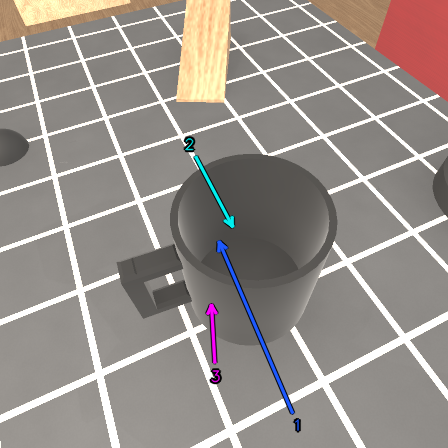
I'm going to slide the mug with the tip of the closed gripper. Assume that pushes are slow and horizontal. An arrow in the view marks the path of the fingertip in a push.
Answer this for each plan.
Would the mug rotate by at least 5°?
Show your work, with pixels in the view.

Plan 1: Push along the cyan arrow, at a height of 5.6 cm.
Center of mass: (239, 263)
Path: (196, 157) to (232, 226)
The line of the push goes through the center of mass.
That leaves almost no lever to turn it.
Answer: No
